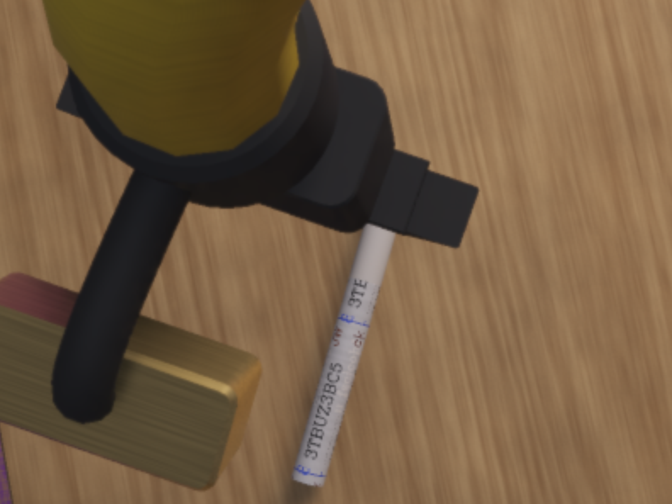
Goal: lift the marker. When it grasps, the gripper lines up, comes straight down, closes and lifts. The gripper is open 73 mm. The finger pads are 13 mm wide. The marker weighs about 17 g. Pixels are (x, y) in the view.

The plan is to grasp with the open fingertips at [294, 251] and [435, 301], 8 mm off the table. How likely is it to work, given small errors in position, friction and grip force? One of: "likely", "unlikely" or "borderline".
likely
